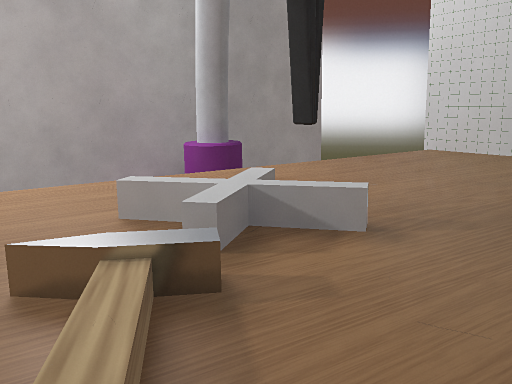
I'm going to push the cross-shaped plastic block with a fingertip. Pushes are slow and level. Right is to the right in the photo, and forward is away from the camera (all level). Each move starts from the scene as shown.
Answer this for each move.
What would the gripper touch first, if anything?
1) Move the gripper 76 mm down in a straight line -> The table
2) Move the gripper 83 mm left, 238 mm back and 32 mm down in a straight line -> Nothing
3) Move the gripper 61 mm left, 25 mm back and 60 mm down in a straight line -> The cross-shaped plastic block
